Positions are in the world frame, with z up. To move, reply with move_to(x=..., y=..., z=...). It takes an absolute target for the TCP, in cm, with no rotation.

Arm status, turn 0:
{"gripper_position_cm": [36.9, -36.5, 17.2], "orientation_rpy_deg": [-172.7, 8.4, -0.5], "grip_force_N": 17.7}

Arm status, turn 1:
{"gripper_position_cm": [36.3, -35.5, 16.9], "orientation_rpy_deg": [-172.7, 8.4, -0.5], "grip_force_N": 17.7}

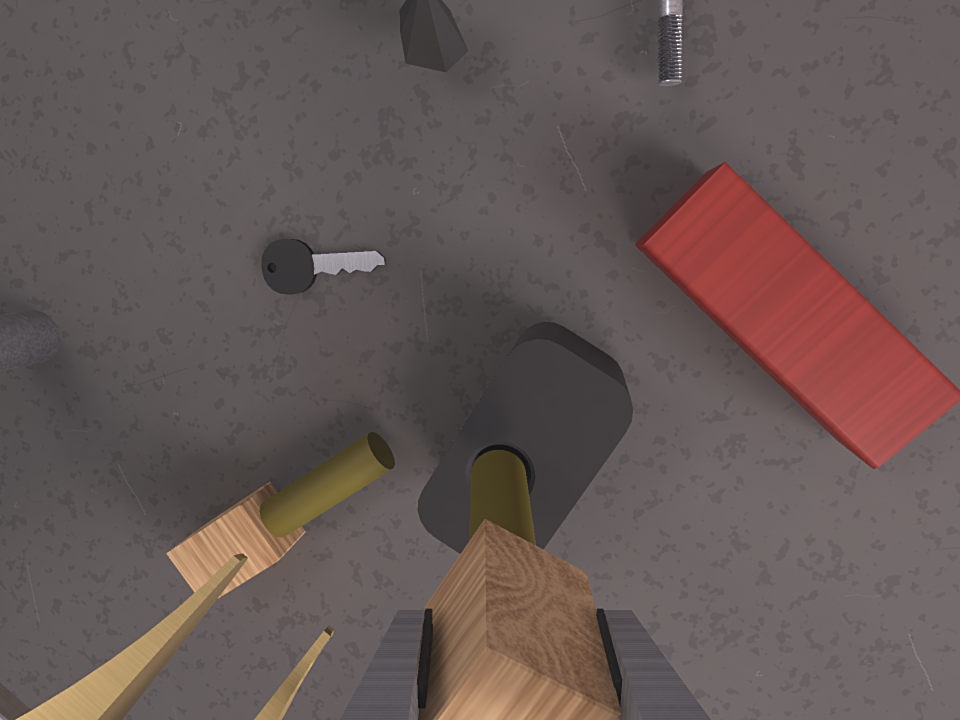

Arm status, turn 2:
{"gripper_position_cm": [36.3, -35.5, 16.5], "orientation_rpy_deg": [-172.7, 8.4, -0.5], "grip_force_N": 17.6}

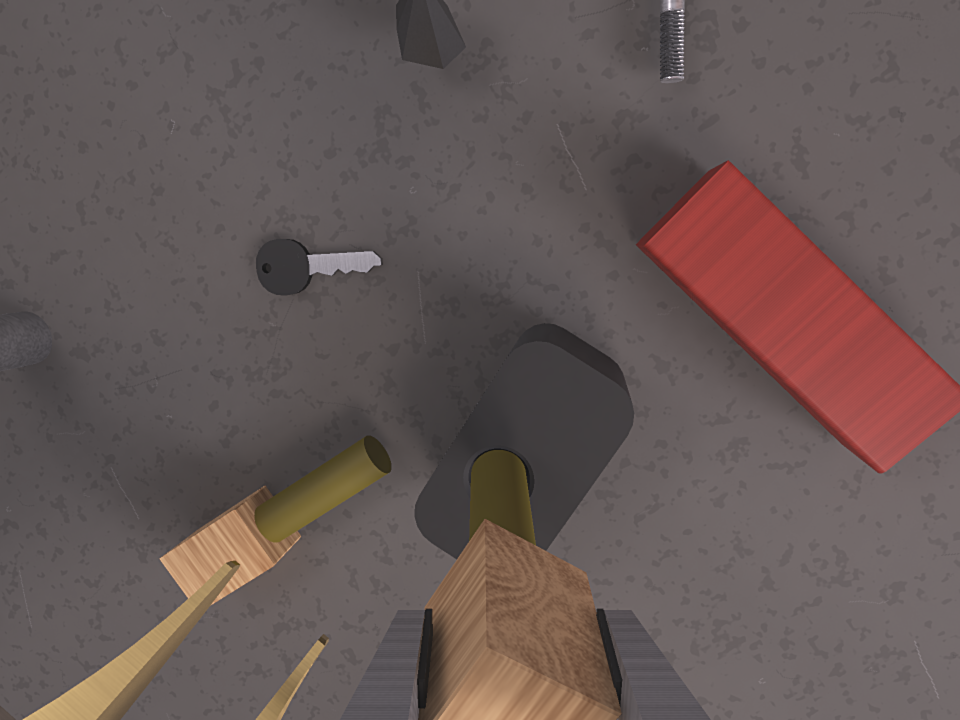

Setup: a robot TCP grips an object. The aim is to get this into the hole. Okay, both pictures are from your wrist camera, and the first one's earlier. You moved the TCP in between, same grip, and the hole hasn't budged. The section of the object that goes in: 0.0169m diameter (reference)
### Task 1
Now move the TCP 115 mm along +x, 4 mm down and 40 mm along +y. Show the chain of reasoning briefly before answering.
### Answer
Now at [36.3, -35.5, 16.5]
Move by [11.5, 4.0, -0.4]
x: 36.3 + 11.5 = 47.8
y: -35.5 + 4.0 = -31.5
z: 16.5 - 0.4 = 16.1
Answer: move_to(x=47.8, y=-31.5, z=16.1)

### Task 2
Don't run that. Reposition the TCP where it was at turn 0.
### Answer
move_to(x=36.9, y=-36.5, z=17.2)
